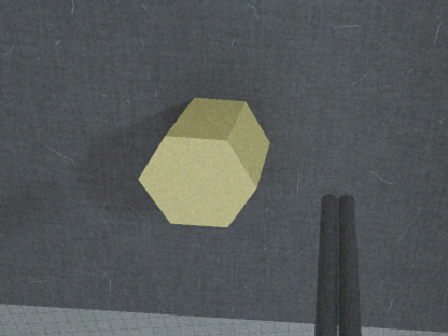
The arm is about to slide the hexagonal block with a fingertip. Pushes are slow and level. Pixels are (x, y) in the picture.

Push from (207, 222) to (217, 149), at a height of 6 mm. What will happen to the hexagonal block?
It slides along with almost no turn.
